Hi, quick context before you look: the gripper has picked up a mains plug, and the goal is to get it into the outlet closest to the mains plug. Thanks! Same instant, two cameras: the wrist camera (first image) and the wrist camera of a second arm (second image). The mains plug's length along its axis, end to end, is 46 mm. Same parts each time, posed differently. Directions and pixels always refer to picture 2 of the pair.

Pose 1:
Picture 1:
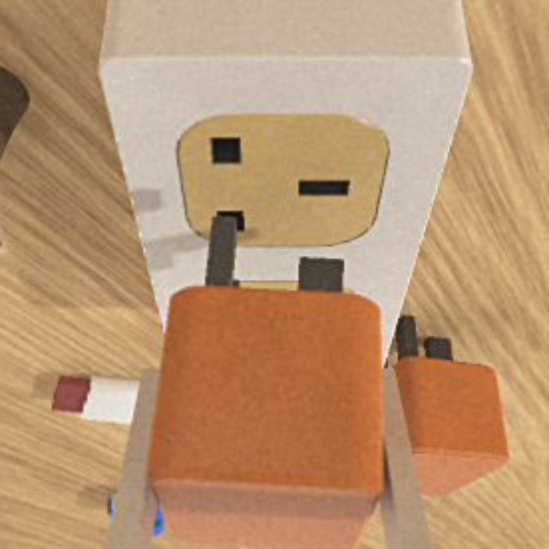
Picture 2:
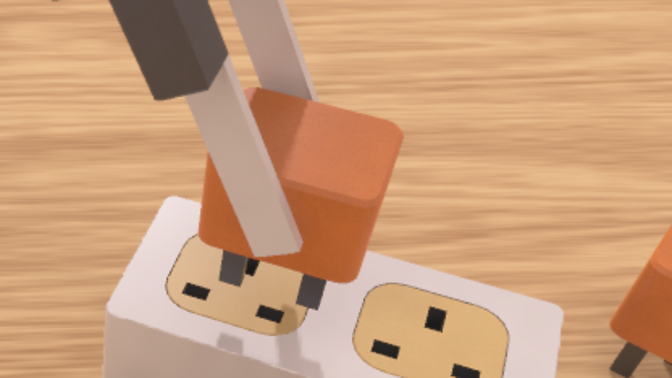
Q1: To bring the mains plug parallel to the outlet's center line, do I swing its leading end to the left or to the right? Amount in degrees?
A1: left, 0.5°
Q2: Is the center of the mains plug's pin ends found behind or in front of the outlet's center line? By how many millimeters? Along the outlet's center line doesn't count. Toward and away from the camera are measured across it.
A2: in front, 1.6 mm
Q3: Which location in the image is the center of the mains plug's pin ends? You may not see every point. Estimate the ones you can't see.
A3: [278, 267]
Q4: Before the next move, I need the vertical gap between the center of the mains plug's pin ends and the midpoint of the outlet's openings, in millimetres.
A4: 9.3 mm

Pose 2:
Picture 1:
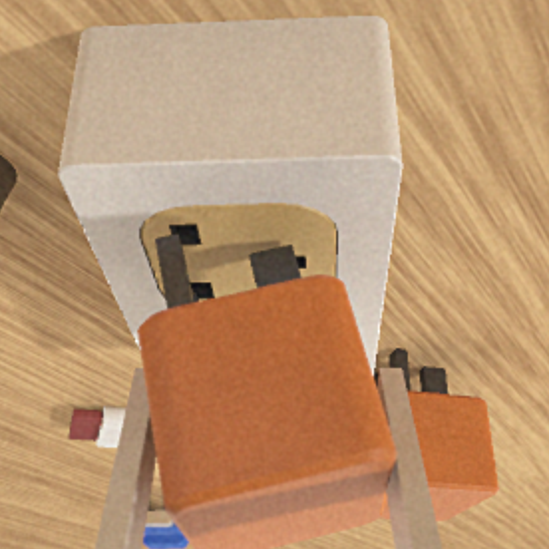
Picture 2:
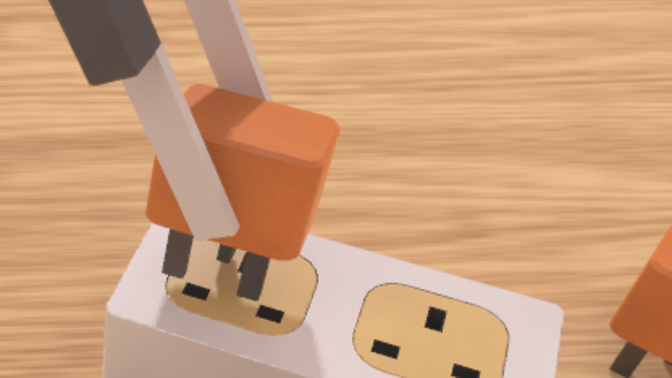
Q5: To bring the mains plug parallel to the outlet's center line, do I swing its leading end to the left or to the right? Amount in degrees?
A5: right, 2.5°
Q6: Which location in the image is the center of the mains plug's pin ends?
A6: [219, 268]
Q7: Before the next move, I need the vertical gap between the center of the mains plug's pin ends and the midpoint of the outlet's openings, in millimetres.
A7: 3.6 mm

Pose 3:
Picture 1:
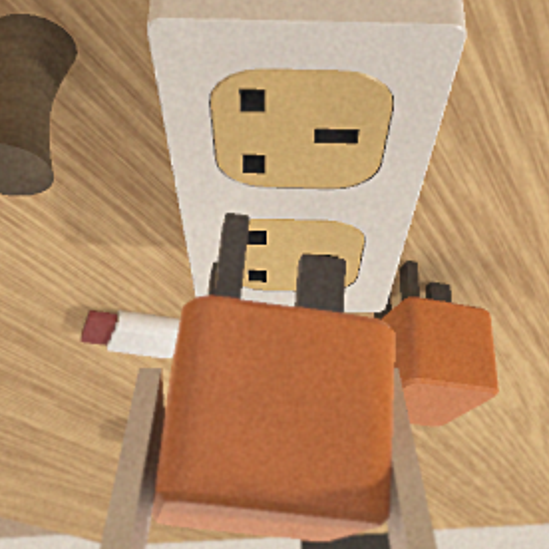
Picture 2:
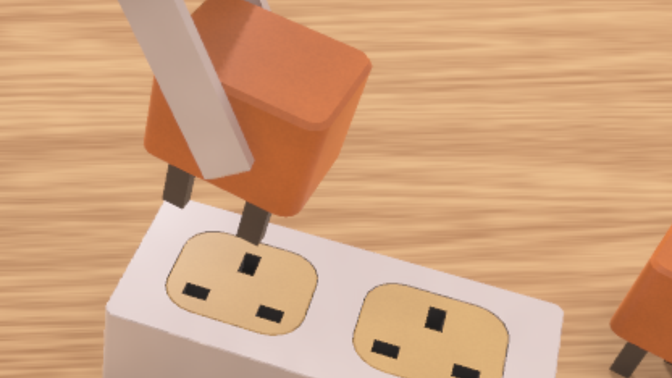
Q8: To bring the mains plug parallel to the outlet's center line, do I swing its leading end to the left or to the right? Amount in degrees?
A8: right, 4.1°
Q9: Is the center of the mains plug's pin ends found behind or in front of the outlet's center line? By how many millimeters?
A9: in front, 1.9 mm
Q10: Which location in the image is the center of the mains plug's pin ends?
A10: [228, 198]
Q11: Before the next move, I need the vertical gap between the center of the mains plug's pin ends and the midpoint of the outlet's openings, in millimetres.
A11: 31.2 mm

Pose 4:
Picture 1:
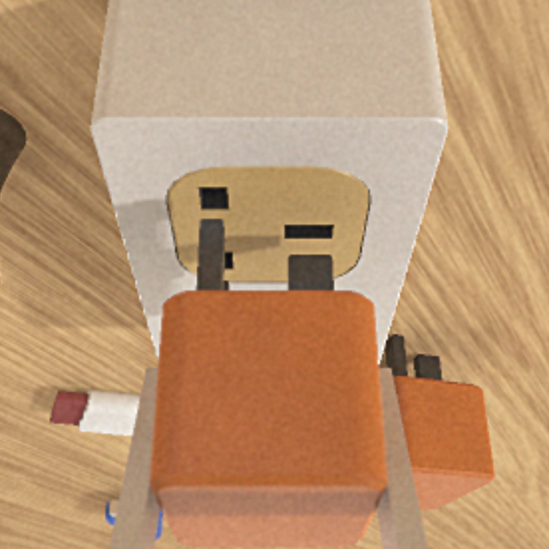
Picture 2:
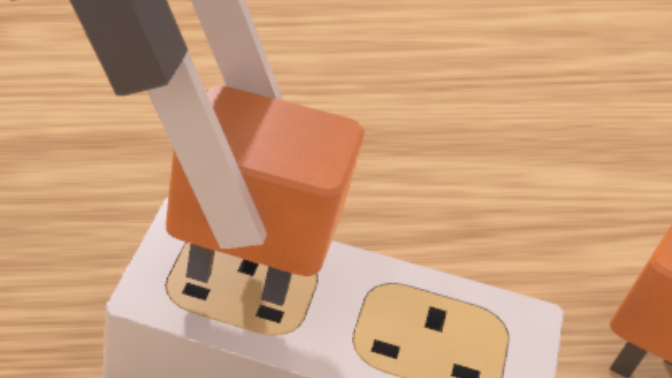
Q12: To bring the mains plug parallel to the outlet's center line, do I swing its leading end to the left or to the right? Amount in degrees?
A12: 0.0°
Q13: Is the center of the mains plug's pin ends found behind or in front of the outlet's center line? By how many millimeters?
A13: 0.0 mm
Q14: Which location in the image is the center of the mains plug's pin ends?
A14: [245, 266]
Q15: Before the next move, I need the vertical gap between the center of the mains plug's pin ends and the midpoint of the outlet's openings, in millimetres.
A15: 5.9 mm

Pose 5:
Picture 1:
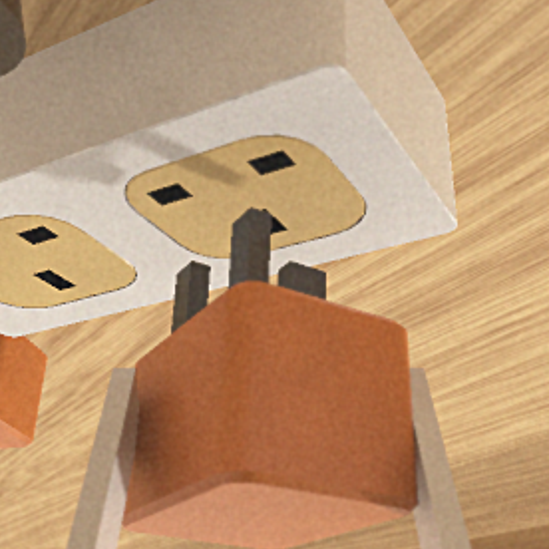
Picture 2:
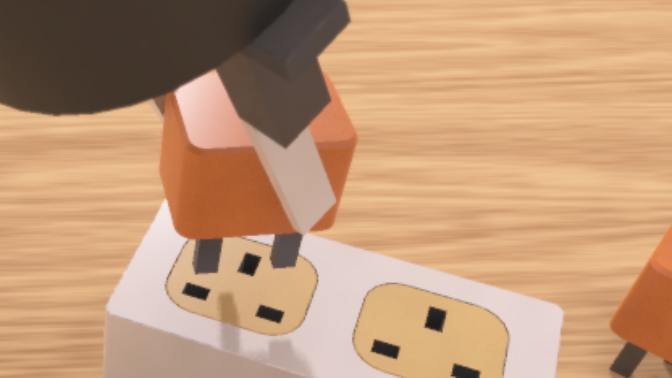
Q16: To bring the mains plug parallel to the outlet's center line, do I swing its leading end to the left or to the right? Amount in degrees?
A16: 0.0°
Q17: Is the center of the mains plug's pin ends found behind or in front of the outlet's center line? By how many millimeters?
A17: behind, 2.3 mm
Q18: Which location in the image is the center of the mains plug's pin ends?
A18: [236, 243]
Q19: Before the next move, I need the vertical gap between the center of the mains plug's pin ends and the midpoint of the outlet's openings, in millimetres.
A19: 11.8 mm

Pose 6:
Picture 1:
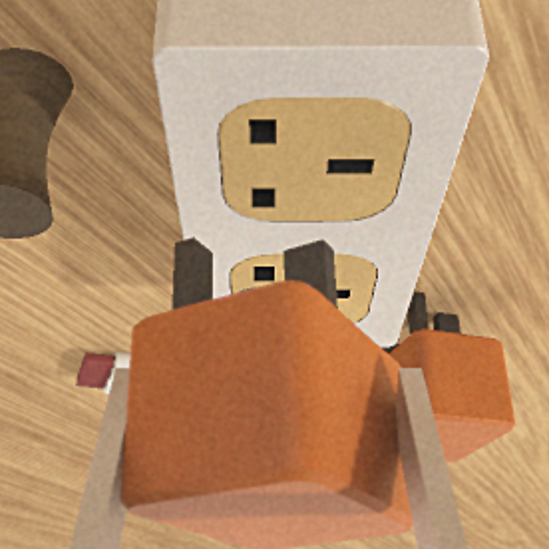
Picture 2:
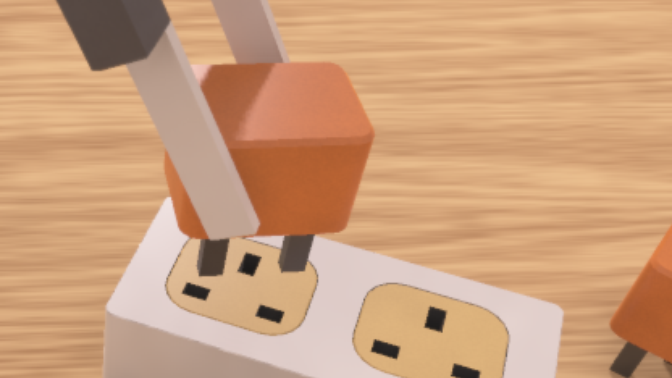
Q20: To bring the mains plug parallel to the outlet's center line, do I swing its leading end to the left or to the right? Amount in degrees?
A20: right, 0.6°
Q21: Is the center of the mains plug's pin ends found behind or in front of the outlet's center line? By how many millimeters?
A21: in front, 8.0 mm
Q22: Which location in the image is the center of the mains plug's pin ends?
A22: [242, 245]
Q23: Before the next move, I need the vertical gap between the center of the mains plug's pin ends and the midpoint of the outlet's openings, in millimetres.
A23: 20.8 mm
